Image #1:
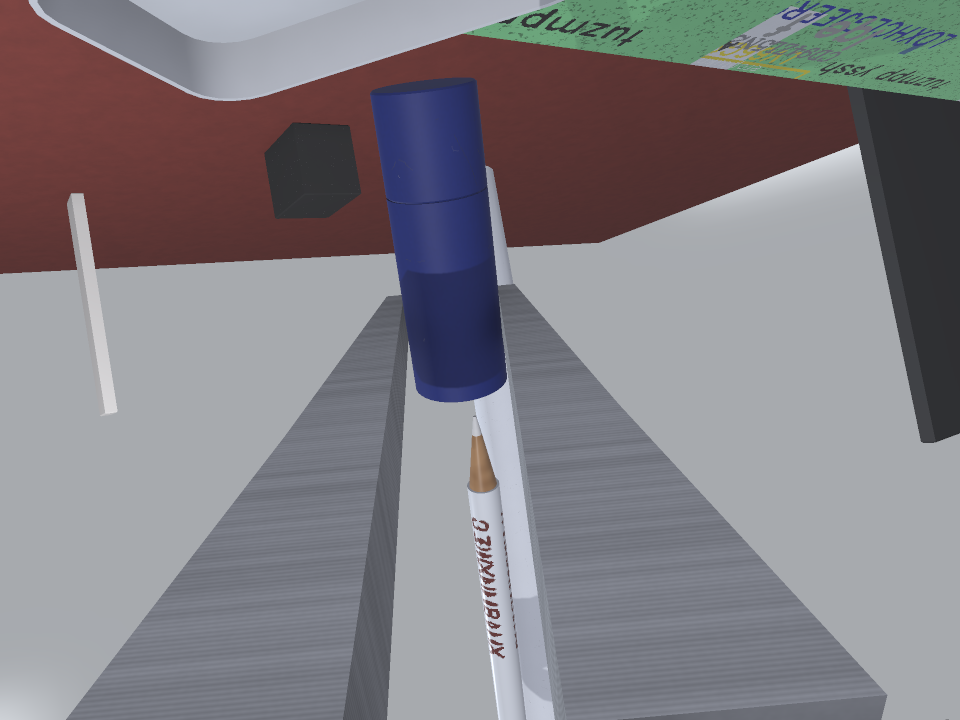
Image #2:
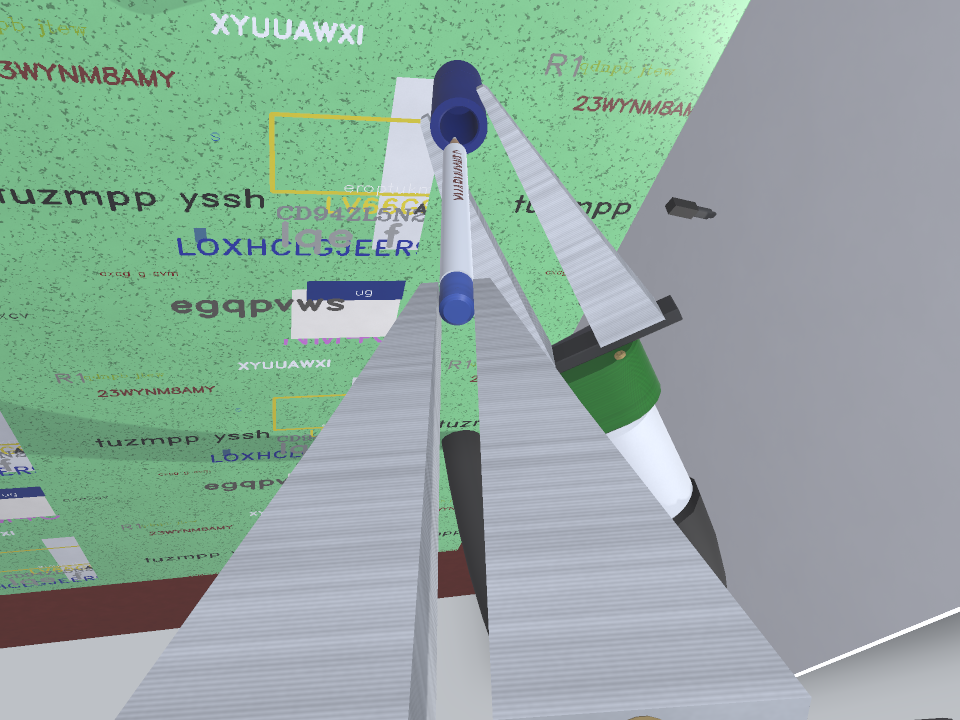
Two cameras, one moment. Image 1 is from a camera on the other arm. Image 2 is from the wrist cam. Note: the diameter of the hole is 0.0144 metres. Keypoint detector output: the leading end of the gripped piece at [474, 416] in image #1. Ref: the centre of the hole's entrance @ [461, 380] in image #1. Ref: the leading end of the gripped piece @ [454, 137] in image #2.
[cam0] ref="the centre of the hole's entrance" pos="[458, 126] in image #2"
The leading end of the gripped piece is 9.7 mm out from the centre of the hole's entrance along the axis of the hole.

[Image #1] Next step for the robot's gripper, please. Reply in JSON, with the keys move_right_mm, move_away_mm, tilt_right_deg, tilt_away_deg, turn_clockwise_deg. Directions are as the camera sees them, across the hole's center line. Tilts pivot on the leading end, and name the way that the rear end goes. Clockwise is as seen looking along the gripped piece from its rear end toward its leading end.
{"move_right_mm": -2.1, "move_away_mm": 0.4, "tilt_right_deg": 0, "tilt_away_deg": 0, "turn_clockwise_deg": 0}
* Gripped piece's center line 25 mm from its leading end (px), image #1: [485, 502]
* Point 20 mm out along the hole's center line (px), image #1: [470, 453]
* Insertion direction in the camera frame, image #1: [-0.11, -0.91, -0.41]
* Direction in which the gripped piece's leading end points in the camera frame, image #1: [-0.11, -0.91, -0.41]
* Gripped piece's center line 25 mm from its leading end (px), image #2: [454, 159]
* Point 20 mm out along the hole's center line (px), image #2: [459, 142]
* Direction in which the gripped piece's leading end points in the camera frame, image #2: [-0.03, -0.53, 0.85]
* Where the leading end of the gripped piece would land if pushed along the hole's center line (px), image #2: [454, 130]
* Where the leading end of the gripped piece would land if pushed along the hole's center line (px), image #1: [470, 380]
